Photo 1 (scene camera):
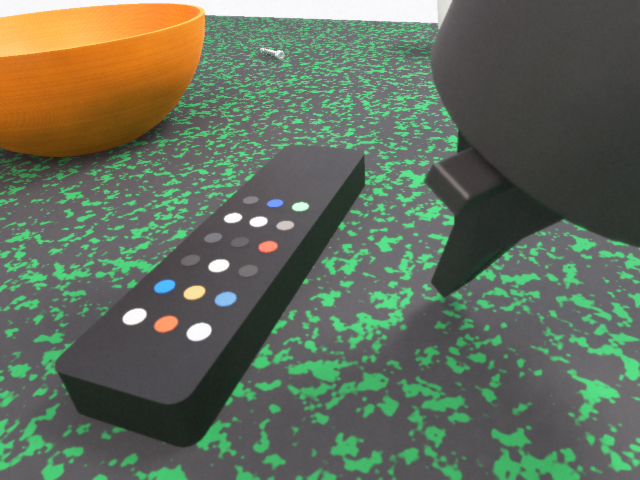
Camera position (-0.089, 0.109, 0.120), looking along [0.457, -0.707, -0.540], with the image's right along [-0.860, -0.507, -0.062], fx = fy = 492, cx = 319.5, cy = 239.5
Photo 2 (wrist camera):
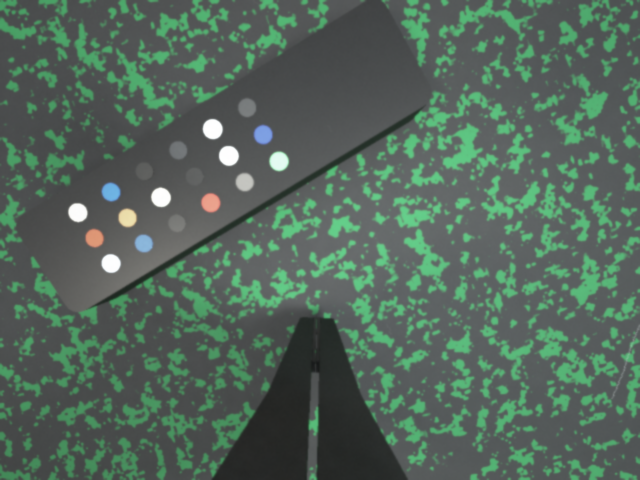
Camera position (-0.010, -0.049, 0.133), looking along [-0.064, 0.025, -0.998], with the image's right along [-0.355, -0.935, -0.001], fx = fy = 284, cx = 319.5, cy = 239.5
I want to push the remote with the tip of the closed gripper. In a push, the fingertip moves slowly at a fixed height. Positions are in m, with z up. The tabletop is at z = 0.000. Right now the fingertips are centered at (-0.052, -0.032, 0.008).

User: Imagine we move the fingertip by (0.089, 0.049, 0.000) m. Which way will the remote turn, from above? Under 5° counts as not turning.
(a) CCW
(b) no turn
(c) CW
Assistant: c

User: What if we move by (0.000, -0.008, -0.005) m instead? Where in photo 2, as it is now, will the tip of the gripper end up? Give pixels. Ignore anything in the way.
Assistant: (332, 312)
